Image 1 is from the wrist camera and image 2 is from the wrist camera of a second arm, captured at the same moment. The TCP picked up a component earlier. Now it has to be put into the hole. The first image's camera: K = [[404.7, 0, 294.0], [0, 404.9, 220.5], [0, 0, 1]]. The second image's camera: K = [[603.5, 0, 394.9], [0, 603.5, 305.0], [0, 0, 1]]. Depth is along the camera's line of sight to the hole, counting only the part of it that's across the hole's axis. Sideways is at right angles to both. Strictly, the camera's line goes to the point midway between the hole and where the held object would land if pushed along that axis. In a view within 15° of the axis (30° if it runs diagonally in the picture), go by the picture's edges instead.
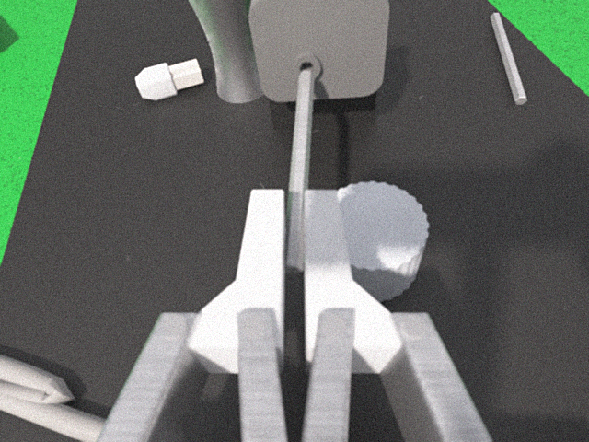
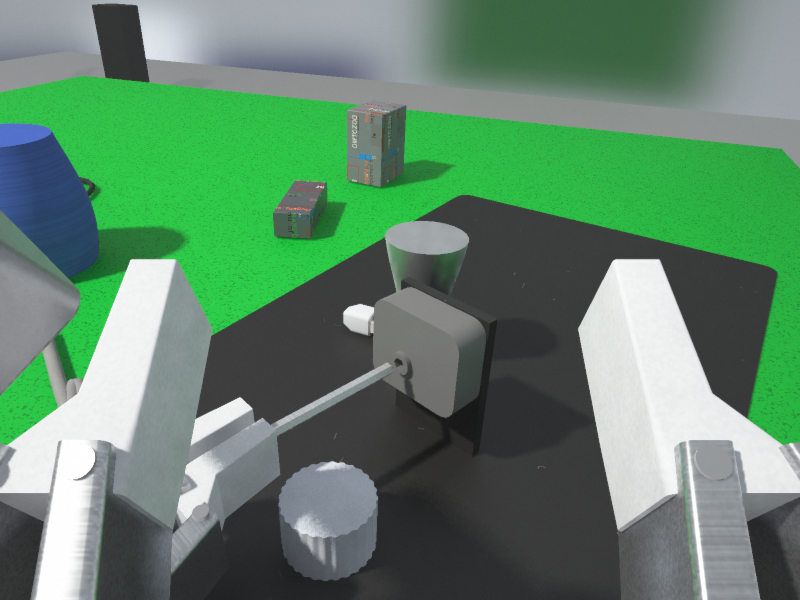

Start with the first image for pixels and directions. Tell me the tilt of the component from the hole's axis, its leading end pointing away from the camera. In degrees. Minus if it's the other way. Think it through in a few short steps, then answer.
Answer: If it were straight, the component would be seen about 34° from end-on
It's seen about 37° from end-on
Its tail end leans 37 - 34 = 3° away from the camera, so its leading end points toward the camera
=> -3
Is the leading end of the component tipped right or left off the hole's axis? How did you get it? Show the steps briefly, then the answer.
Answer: Leading end at x=306, y=75
50 mm back along its center line: x=298, y=189
If it were straight, that would be at x=307, y=184
The difference has a component of 9.1 px left
At about 3.63 px/mm, that's 9.1 / 3.63 = 2.5 mm
Its tail end leans asin(2.5 / 50) = 3° that way, so its leading end points right
=> Right
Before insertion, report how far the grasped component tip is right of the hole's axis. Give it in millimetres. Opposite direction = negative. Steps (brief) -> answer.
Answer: Leading end at x=306, y=75, hole at x=306, y=68
Gap along the axis ≈ 5.4 mm
Pushed straight in, it lands at x=306, y=66
Its miss has a component of 0.2 px left
Scale that way ≈ 2.82 px/mm
Offset = 0.2 / 2.82 = 0.1 mm
=> -0.1
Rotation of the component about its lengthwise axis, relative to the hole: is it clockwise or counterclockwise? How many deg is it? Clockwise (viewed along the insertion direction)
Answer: 5° clockwise
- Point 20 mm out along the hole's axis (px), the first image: x=307, y=104
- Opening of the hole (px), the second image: x=399, y=364
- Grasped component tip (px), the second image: x=389, y=368
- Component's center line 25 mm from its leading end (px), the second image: x=339, y=395
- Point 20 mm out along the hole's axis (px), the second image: x=362, y=384
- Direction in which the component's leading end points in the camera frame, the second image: [0.74, -0.35, 0.57]
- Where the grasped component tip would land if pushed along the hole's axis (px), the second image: x=399, y=362
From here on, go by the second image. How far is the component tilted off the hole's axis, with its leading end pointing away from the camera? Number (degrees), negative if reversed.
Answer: -4
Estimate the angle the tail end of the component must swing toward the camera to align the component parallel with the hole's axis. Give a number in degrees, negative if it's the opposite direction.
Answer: 4
